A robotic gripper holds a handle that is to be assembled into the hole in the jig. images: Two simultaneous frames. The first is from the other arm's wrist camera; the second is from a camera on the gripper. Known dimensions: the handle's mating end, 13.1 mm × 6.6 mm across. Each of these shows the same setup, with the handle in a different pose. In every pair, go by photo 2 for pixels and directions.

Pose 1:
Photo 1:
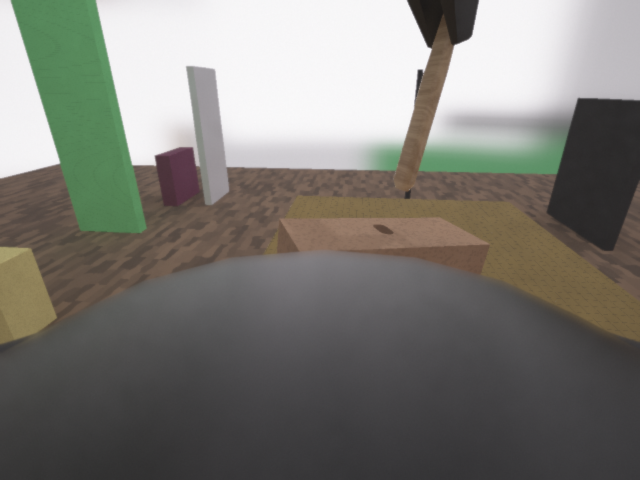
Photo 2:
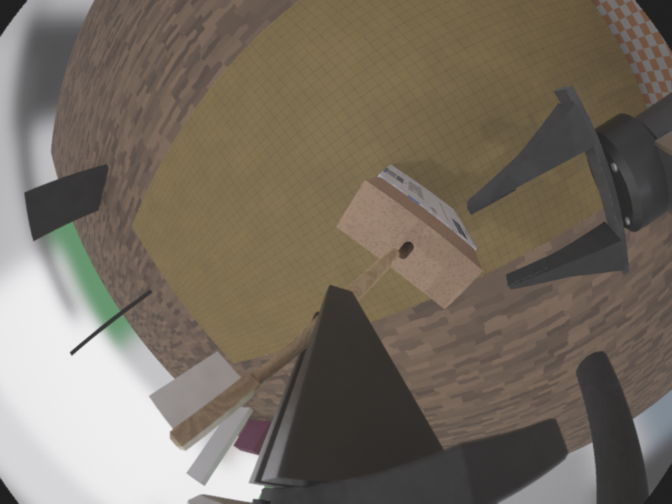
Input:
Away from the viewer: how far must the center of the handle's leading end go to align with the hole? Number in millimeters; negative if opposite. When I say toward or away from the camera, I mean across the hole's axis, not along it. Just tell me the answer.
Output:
+2

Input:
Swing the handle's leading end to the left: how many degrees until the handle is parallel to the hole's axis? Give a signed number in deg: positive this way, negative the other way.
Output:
+7.6

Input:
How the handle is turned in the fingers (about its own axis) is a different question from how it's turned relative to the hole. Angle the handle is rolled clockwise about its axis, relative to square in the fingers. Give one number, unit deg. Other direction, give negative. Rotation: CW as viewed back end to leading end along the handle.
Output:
+3.9

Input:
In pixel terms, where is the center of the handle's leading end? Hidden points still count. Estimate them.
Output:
(392,255)

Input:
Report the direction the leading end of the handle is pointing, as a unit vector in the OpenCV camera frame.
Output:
[0.51, -0.30, 0.81]

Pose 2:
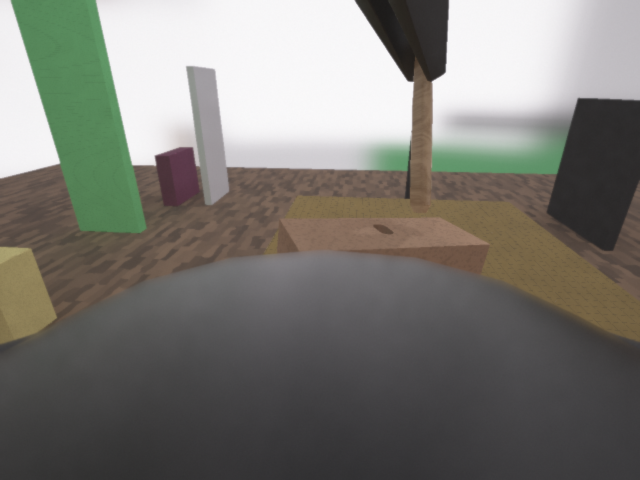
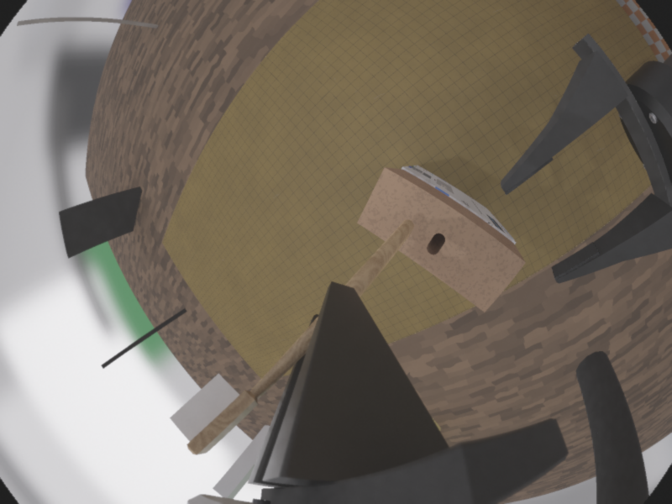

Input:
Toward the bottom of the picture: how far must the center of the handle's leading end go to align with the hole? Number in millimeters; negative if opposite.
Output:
+10

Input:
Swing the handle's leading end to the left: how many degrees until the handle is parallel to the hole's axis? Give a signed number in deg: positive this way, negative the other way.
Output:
+6.9

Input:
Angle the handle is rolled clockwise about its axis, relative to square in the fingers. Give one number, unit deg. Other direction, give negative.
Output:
-0.1

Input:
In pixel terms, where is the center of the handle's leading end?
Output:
(408,226)

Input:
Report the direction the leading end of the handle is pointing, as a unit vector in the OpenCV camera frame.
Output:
[0.59, -0.52, 0.62]

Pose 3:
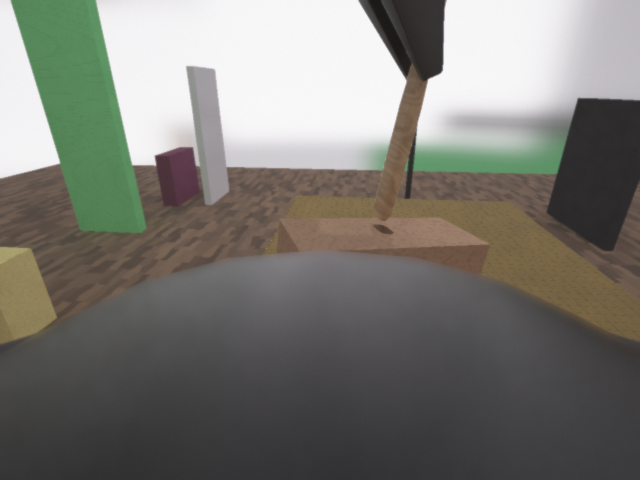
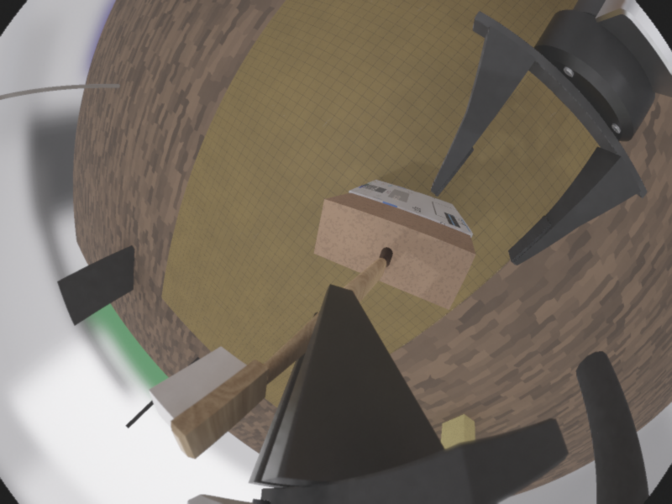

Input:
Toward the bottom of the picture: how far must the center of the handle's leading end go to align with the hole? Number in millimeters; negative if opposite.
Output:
-4

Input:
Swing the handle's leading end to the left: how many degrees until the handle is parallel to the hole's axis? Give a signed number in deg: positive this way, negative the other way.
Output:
-1.3

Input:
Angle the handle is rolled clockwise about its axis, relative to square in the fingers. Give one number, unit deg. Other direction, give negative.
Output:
-13.9

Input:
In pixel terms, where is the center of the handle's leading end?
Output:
(381,266)

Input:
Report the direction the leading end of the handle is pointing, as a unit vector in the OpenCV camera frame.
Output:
[0.42, -0.20, 0.88]

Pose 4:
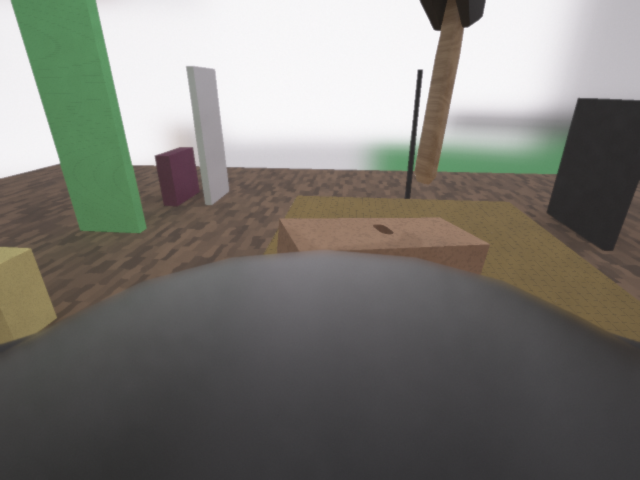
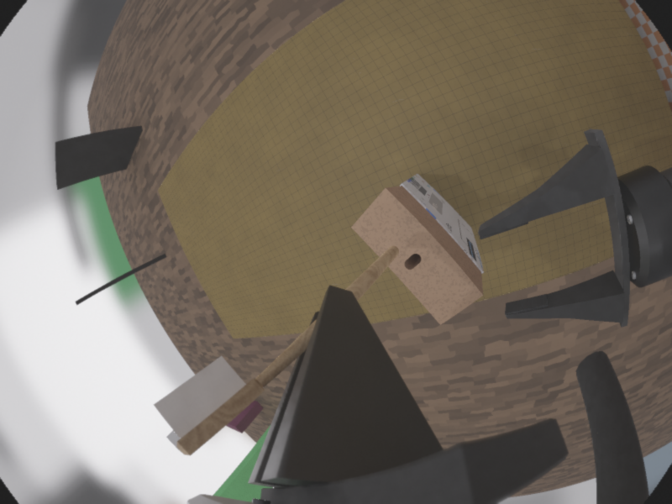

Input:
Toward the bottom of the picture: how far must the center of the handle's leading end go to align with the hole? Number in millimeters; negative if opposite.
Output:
+13

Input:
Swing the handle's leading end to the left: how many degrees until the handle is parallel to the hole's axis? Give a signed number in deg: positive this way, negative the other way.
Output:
-0.6

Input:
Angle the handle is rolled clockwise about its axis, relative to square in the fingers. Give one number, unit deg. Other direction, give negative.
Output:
+12.5

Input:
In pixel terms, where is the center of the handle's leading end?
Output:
(392,252)

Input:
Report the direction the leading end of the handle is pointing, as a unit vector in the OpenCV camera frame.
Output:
[0.50, -0.32, 0.80]

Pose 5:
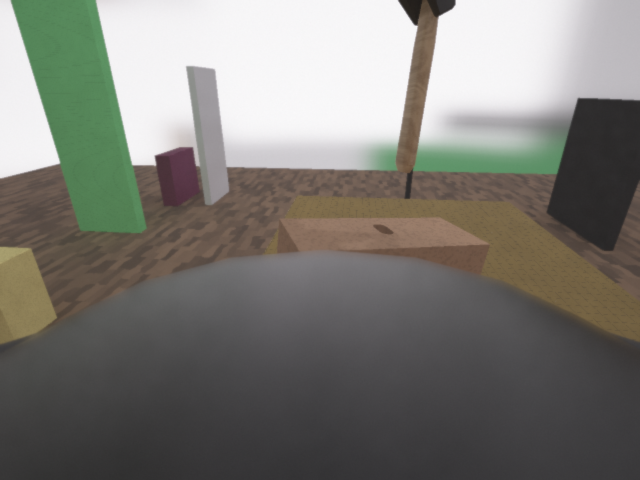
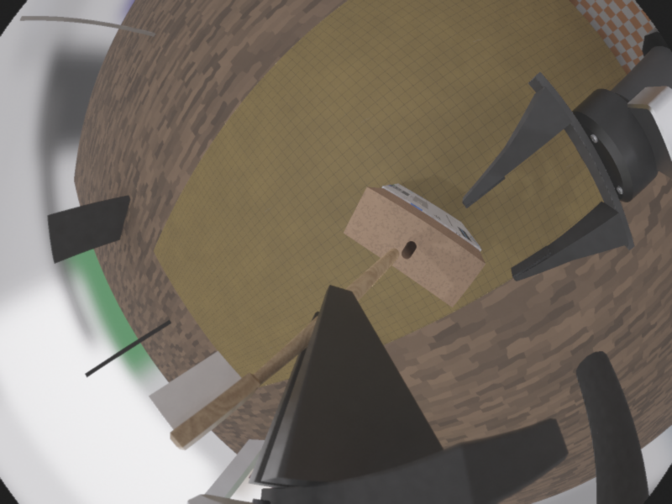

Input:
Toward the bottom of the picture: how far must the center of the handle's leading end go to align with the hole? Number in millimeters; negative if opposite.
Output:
+3

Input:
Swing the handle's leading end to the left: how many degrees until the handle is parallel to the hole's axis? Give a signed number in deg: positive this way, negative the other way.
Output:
+3.3

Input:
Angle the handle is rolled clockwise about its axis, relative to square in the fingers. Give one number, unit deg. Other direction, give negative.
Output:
+6.0

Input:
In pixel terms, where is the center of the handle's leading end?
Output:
(392,255)

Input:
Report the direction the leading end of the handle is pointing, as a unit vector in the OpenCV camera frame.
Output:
[0.51, -0.30, 0.81]
